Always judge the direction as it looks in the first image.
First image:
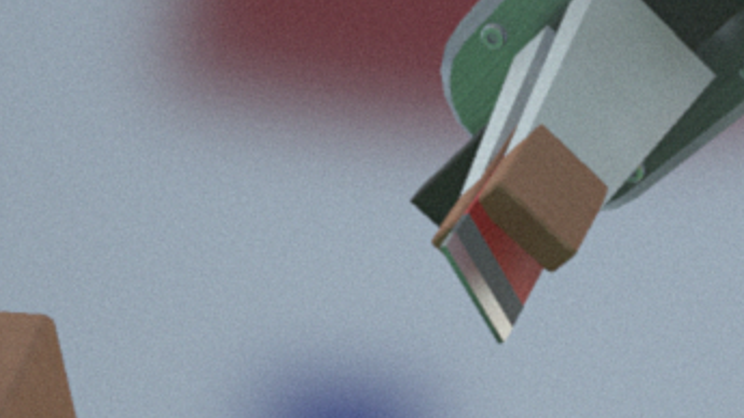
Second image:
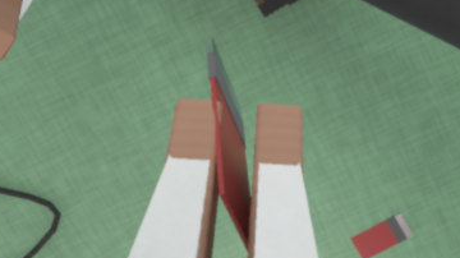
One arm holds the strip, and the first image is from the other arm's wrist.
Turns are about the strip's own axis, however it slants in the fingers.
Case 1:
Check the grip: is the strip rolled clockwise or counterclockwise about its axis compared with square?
Clockwise

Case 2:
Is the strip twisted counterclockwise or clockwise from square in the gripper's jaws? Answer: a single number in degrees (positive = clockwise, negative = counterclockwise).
+18
